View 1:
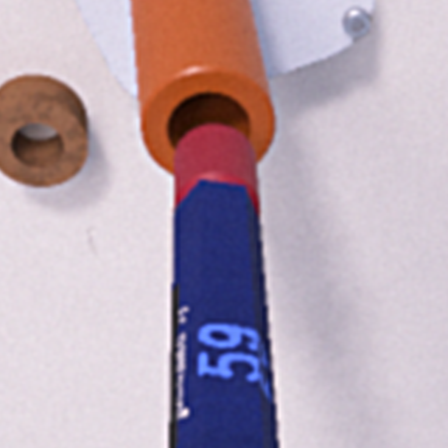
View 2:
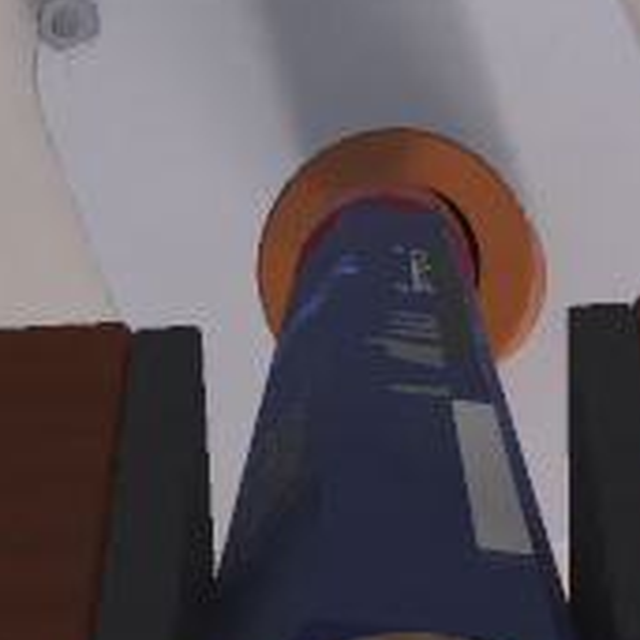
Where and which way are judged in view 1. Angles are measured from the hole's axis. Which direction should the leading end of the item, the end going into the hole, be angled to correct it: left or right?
left

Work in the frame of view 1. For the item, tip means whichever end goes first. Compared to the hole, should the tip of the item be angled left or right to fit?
Left.

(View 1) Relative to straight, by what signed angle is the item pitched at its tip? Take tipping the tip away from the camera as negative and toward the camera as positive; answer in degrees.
-7°
